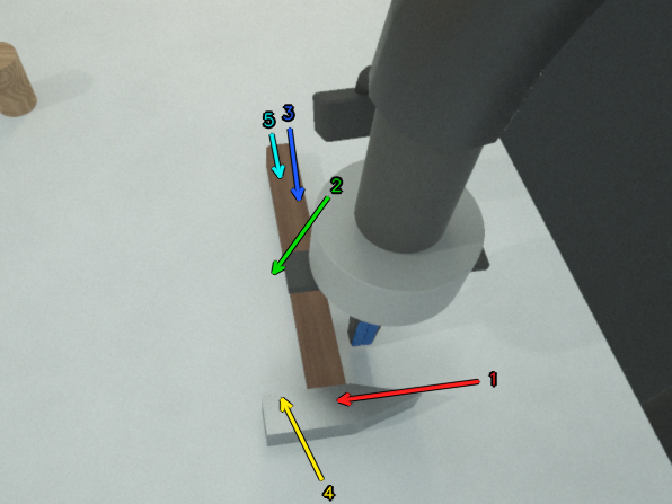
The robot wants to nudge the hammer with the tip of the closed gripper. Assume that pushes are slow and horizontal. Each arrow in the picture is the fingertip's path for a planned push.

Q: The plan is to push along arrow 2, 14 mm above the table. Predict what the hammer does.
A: It slides, and turns counterclockwise by about 20° (seen from above).
